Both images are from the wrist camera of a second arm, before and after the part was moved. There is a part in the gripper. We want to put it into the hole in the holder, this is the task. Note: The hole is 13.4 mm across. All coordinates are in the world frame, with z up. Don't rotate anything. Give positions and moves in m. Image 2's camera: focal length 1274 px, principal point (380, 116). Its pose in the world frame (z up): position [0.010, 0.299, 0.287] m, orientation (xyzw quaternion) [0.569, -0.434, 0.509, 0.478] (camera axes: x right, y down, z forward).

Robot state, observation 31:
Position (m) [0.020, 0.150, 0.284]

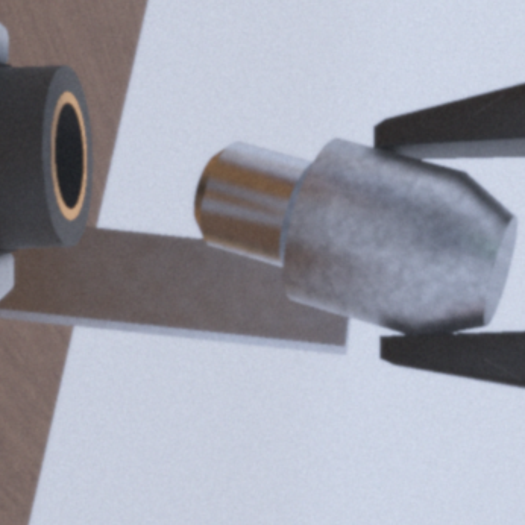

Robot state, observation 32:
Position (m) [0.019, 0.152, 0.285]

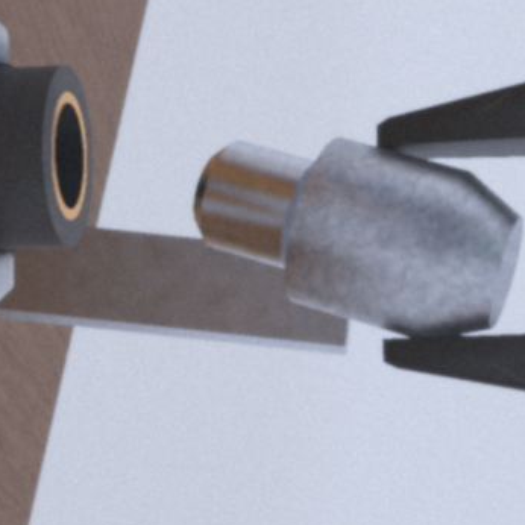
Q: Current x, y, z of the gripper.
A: [0.019, 0.152, 0.285]
